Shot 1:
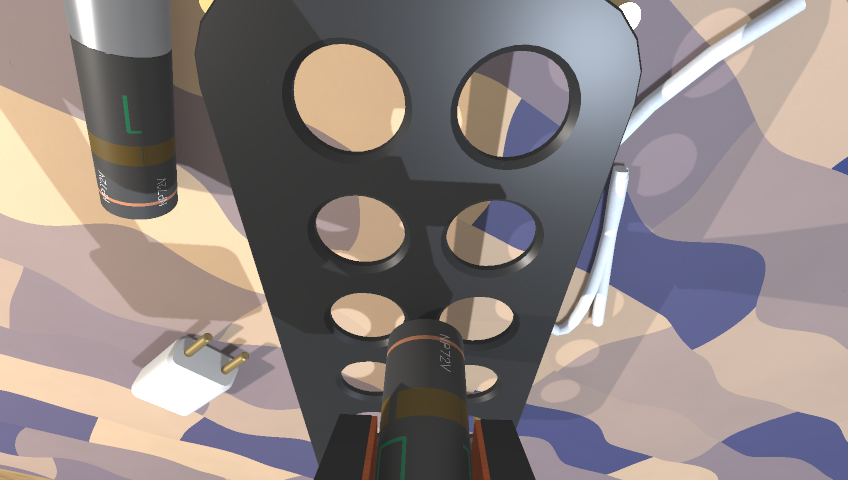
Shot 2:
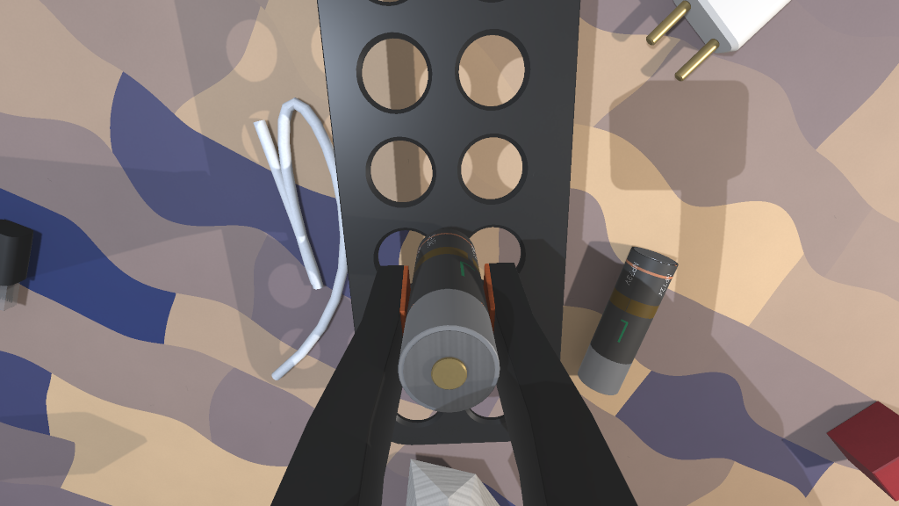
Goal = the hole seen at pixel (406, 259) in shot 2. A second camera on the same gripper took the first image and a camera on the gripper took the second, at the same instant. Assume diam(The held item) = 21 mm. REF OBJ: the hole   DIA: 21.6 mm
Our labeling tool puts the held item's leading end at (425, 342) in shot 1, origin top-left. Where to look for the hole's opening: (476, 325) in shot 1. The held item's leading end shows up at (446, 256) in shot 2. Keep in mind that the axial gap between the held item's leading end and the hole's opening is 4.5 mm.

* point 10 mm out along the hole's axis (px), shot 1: (479, 355)
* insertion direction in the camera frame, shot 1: [0.02, -0.64, 0.77]
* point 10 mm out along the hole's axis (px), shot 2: (404, 269)
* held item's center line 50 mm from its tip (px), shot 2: (447, 324)
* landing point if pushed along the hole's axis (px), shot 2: (446, 252)
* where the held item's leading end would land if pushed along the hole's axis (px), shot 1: (425, 329)
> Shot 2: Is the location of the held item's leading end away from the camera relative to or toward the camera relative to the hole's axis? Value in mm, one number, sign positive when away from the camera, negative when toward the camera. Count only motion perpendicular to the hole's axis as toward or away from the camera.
-4.3
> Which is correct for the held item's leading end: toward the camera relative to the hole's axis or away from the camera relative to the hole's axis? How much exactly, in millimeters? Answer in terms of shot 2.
toward, 4.3 mm
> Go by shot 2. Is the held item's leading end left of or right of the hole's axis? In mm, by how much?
right, 14.1 mm
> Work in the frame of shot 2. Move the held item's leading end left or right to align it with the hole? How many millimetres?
left, 14.1 mm
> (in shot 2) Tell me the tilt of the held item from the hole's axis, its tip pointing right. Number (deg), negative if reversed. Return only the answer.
0.0
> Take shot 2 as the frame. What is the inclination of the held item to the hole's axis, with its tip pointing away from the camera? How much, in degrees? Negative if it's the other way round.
-0.4
